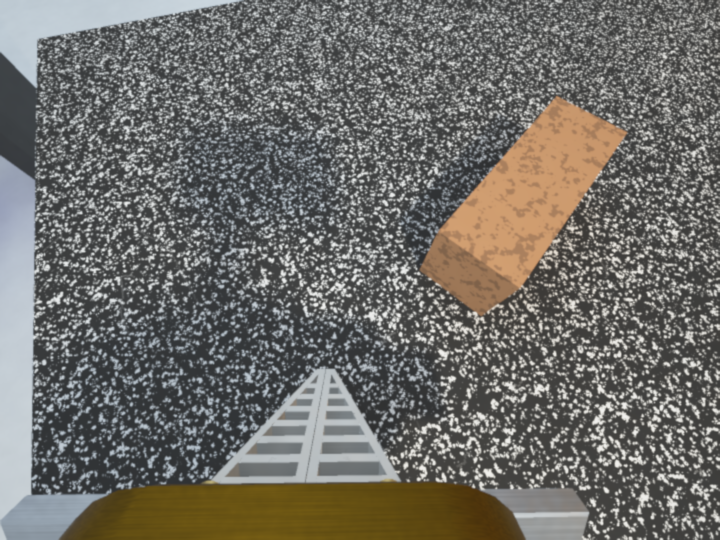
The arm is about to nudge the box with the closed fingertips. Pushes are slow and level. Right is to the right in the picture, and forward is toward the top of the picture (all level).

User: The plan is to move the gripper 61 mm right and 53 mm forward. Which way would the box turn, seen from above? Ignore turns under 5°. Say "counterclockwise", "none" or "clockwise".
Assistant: none

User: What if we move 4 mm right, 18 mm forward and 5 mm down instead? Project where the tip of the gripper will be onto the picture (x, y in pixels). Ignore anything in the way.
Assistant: (338, 336)

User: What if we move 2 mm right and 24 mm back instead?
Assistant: (328, 453)

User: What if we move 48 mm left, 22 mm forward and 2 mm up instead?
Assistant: (208, 321)
